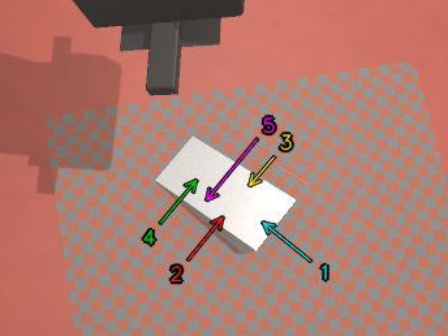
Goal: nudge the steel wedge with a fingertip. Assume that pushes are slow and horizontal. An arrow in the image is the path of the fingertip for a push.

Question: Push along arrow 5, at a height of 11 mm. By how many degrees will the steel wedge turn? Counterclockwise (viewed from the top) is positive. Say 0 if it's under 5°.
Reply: 54
